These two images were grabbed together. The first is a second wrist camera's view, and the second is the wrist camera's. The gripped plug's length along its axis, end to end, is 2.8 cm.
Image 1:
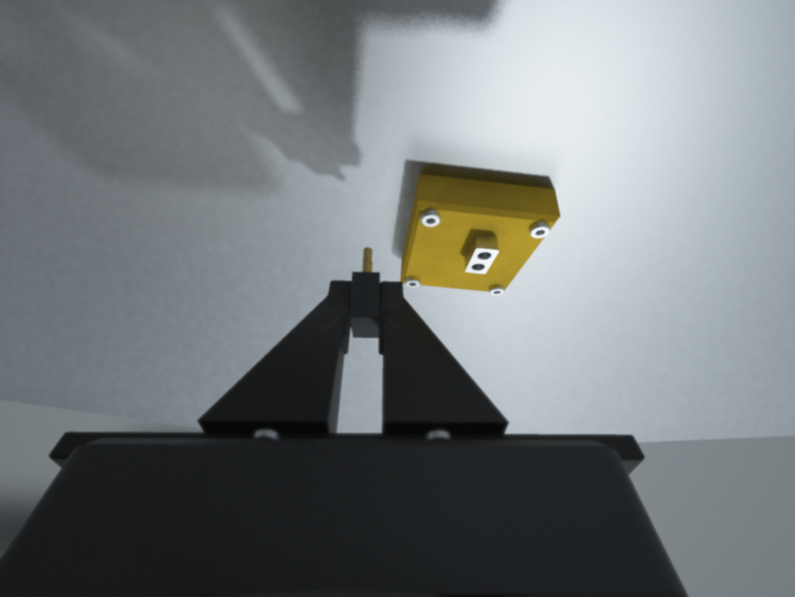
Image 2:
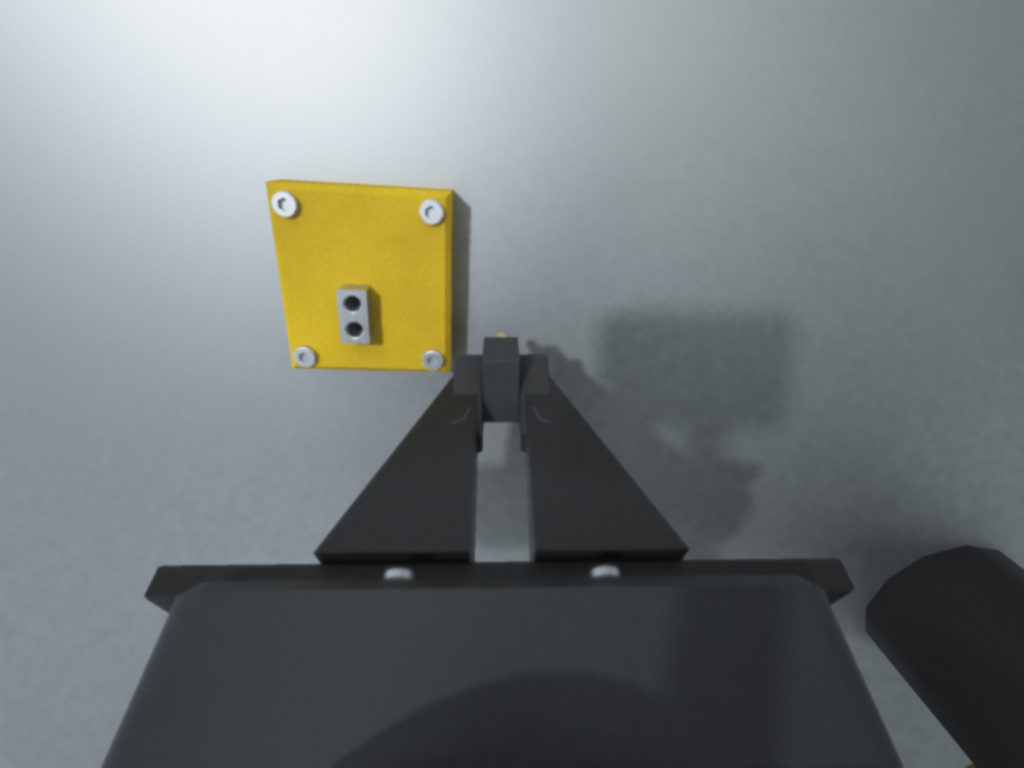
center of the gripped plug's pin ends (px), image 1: (368, 256)
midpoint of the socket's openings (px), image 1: (481, 261)
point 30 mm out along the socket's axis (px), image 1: (485, 333)
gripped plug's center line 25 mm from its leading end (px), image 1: (365, 320)
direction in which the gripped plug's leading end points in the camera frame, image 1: [0.00, -0.88, 0.47]
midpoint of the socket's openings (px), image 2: (353, 317)
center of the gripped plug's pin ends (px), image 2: (501, 350)
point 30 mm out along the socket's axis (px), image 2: (325, 355)
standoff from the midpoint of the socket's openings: 7.0 mm
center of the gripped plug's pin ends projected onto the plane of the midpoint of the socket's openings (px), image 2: (499, 342)
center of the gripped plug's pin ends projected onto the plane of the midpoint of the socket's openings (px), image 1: (369, 240)
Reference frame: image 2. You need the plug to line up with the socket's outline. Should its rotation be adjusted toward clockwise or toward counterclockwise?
It should be adjusted toward clockwise.
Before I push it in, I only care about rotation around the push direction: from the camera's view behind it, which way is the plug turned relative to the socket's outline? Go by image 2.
Counterclockwise
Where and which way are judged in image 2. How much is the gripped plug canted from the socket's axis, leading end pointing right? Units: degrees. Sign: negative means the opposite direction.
3
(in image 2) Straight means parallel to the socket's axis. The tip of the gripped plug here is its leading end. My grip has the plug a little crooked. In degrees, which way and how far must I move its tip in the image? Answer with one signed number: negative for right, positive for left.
3°
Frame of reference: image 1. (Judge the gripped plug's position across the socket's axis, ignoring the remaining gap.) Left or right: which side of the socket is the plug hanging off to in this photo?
left
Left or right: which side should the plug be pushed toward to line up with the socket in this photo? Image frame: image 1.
right
